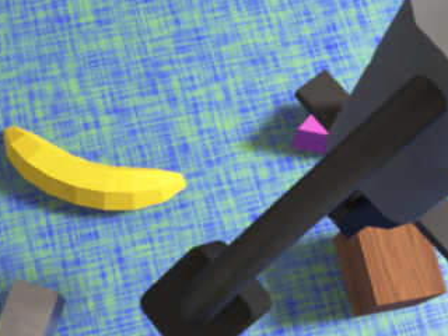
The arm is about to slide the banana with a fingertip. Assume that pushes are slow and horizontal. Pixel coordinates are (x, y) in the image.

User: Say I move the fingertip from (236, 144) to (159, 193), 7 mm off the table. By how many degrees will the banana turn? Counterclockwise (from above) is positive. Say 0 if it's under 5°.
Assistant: -13
